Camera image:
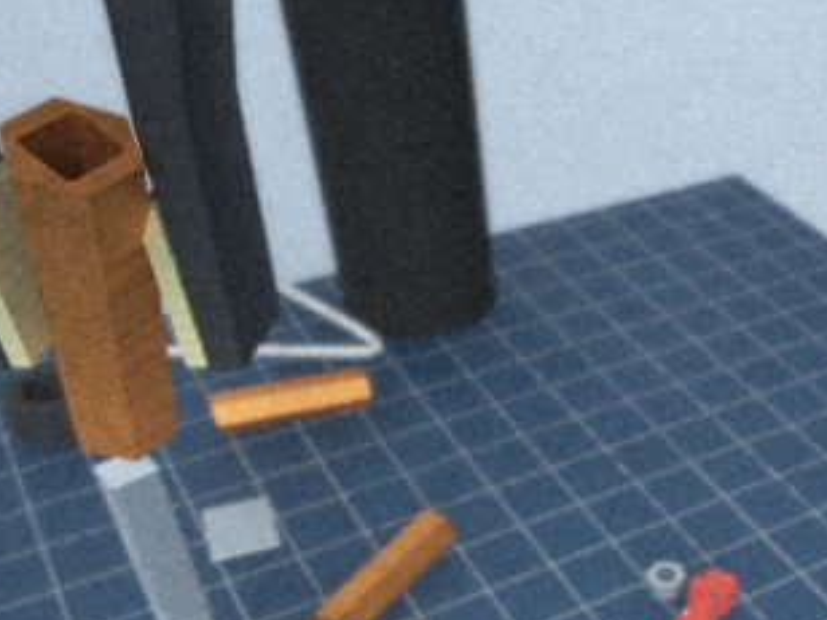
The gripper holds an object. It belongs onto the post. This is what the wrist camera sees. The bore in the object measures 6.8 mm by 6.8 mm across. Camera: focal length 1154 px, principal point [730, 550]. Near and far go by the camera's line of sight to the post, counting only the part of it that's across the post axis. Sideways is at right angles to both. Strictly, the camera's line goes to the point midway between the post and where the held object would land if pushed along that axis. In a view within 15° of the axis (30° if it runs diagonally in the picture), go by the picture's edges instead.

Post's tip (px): [126, 468]
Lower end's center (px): [124, 422]
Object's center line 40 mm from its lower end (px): [82, 200]
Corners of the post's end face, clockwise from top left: [92, 467], [138, 448], [159, 469], [113, 489]
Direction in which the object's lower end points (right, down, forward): [-0.33, 0.46, 0.82]
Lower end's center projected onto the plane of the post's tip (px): [146, 480]
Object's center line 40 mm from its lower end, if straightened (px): [7, 114]

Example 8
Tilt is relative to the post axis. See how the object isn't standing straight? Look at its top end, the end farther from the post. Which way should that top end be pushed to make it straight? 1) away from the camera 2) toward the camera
1

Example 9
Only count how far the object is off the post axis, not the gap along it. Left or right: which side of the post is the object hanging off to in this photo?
right

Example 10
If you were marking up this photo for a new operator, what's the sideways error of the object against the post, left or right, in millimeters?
Right, 1.8 mm

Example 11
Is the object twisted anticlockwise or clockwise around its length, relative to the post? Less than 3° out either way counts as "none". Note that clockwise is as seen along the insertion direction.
Anticlockwise

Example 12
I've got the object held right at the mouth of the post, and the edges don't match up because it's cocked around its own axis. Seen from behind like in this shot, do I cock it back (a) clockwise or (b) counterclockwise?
a

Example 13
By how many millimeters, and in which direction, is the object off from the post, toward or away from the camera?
4.0 mm toward the camera

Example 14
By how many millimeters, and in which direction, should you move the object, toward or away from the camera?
4.0 mm away from the camera

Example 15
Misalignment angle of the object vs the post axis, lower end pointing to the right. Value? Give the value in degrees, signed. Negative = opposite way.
-5
